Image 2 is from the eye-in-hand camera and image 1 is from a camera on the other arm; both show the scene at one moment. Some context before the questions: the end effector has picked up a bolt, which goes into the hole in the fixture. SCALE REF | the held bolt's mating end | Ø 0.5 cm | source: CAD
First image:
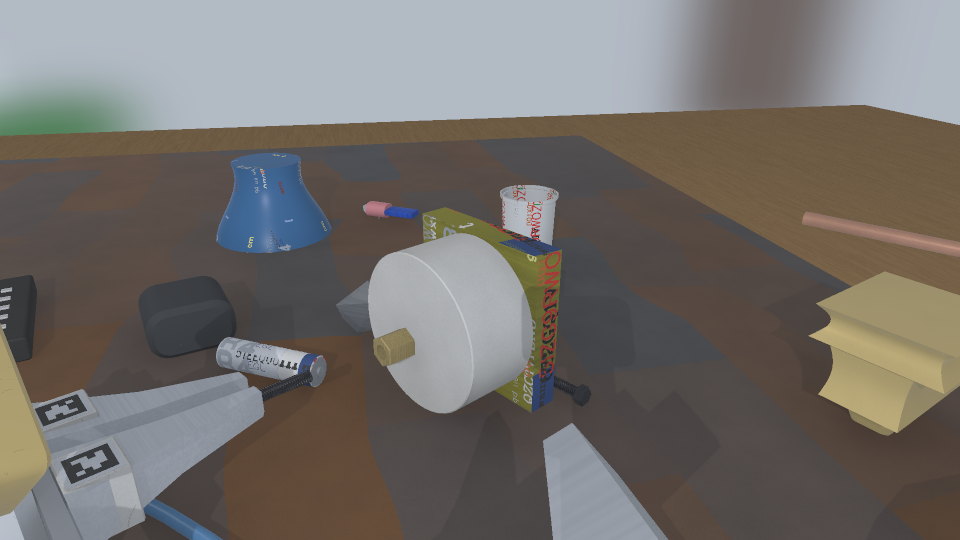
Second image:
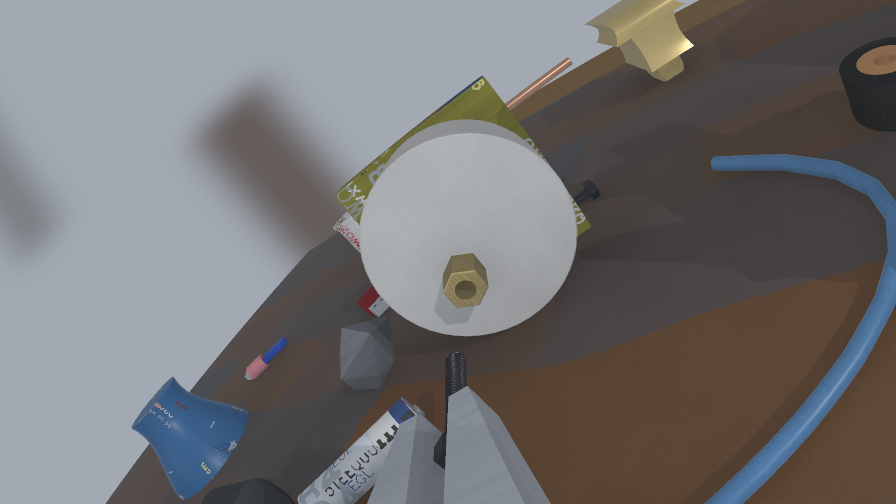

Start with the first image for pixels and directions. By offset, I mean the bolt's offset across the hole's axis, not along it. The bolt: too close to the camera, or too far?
Too far
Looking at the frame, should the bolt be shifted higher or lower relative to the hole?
Lower
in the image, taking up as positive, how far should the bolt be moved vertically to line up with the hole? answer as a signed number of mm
-2.4 mm
